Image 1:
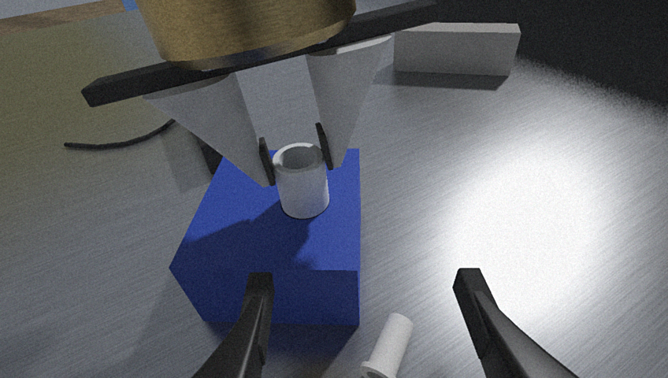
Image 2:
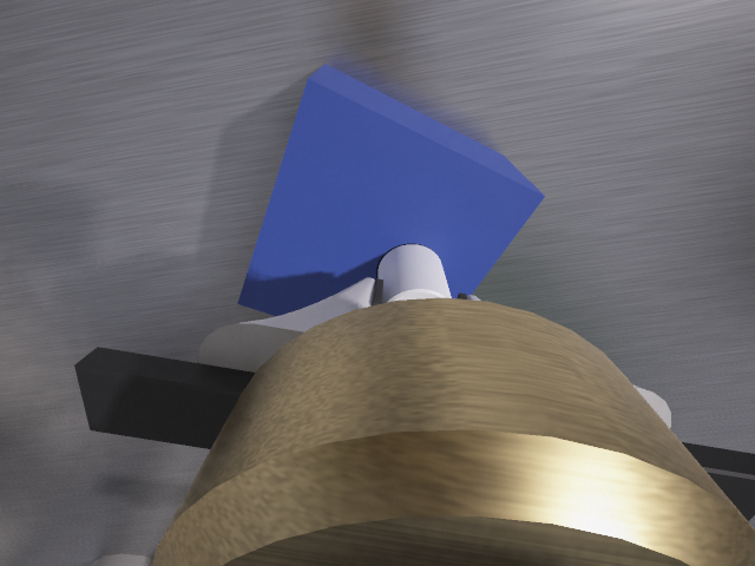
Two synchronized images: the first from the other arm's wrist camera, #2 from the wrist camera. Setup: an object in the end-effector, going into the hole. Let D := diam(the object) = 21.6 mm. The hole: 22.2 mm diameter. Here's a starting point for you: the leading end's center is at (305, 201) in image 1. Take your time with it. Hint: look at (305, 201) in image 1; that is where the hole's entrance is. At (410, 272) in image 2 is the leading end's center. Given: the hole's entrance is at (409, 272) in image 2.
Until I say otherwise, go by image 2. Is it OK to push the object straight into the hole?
Yes. It's lined up and straight, so guide it straight in.

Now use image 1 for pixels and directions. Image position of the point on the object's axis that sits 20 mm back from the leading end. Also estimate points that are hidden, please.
(299, 166)

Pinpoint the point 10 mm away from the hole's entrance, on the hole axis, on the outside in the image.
(302, 185)

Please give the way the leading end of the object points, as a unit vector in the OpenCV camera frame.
[0.07, 0.74, 0.67]

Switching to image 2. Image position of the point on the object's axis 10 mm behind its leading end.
(412, 290)

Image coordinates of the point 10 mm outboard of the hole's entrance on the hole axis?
(411, 290)

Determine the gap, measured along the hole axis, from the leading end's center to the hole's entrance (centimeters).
0.0 cm

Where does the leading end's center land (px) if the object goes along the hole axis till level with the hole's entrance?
(410, 272)

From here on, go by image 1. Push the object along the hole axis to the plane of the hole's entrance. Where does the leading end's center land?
(305, 201)
